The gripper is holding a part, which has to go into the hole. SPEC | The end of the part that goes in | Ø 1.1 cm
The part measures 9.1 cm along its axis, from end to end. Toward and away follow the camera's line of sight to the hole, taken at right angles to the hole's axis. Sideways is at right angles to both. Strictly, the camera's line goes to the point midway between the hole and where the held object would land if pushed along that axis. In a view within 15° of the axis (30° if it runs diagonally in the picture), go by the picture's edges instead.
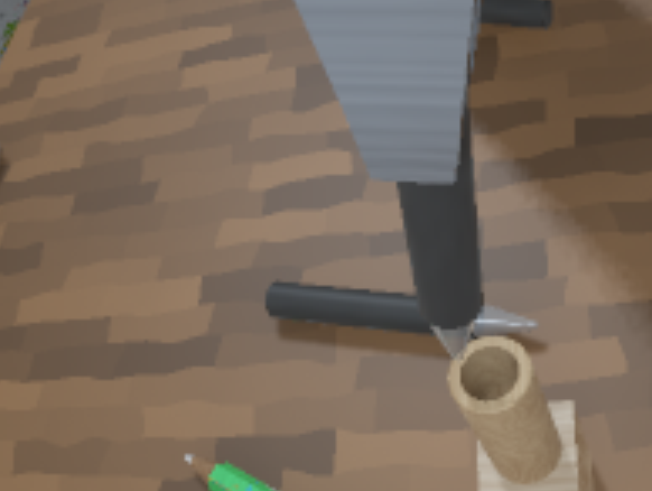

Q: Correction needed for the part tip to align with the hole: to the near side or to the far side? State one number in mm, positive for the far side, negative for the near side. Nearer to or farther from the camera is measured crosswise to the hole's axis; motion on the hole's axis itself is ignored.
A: -5

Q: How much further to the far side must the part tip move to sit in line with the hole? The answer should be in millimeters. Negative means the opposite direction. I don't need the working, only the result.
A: -5

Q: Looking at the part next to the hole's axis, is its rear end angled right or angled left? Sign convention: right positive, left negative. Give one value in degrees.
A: 10

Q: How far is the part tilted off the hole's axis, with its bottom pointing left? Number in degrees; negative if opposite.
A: 10

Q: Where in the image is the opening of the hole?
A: x=489, y=373

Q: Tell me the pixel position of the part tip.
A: x=457, y=356

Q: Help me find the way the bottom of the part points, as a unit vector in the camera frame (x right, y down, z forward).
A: [0.01, 0.61, 0.79]

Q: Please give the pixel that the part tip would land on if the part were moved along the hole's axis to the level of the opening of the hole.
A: x=462, y=364
